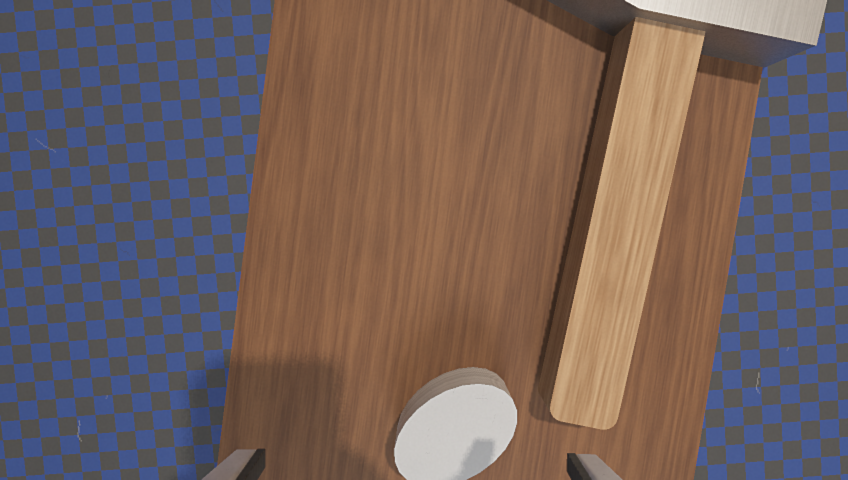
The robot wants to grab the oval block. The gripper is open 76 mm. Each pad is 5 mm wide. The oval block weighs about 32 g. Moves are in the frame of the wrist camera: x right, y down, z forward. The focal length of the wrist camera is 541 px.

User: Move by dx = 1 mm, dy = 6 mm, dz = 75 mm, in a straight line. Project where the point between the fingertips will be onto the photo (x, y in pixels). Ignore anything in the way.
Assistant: (421, 398)

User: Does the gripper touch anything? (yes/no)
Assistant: no
